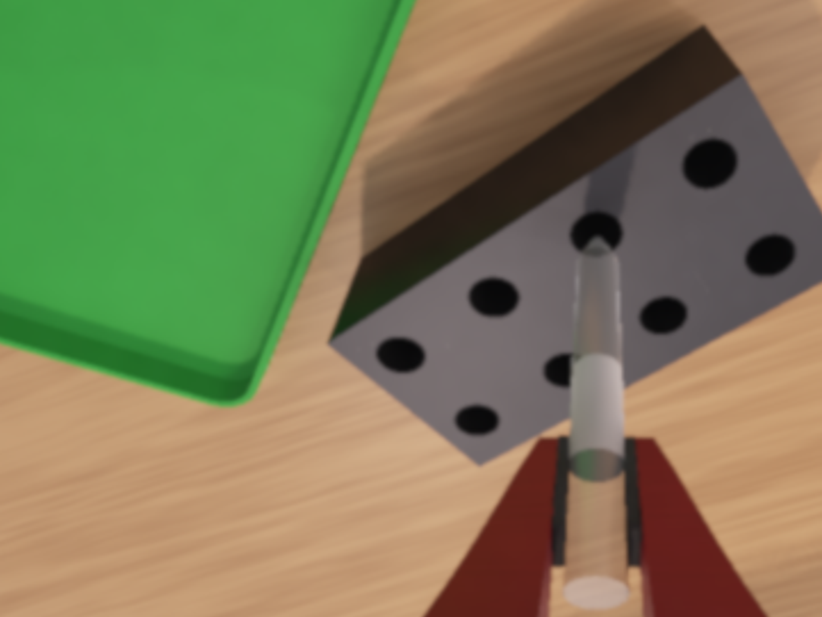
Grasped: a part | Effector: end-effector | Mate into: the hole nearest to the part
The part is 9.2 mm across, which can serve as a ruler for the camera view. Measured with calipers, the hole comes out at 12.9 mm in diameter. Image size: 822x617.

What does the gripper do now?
Swing the part's tail end 5 degrees right and 3 degrees towards the camera, pivoting on its tip. Then push it straight in.
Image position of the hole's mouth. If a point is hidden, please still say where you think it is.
(596, 234)
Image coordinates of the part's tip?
(597, 241)
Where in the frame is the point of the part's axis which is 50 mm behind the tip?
(596, 408)
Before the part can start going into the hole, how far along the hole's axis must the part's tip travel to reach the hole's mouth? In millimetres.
1.8 mm
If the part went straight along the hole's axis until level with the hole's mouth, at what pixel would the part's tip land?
(596, 237)
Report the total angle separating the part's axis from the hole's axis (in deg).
6 degrees
